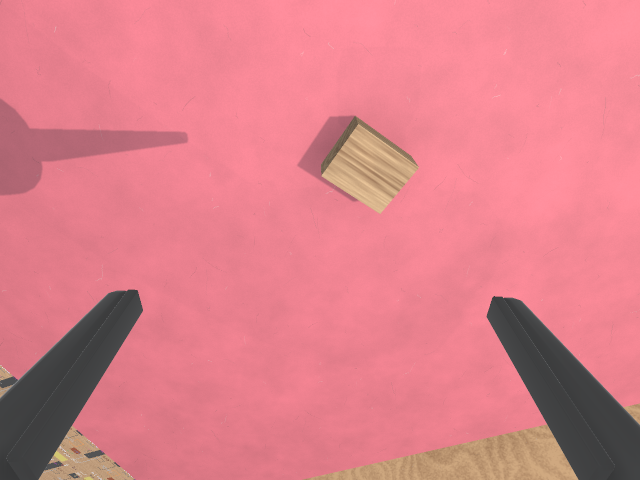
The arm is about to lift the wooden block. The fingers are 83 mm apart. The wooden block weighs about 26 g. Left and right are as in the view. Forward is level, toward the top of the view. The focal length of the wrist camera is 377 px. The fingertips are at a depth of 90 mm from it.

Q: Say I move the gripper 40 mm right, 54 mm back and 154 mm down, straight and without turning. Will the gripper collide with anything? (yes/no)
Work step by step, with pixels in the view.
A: Path of the gripper's tip: (315, 302) to (379, 217)
Height above the table: 180 mm to 26 mm
Nothing is in the way.
Answer: no
